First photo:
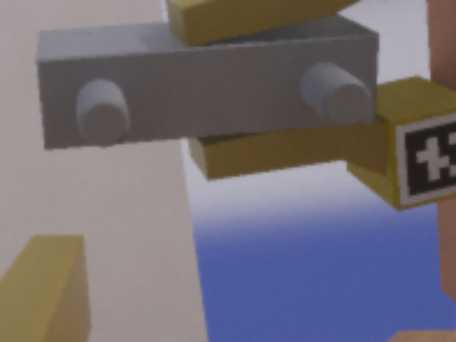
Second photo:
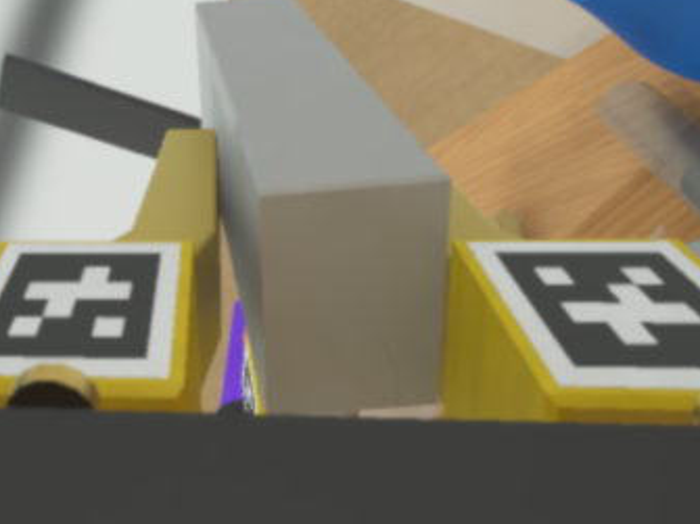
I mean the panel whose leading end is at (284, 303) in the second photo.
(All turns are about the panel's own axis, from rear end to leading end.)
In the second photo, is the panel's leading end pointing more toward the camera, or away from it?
Away
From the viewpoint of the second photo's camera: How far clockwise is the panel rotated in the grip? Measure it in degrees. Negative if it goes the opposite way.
-7
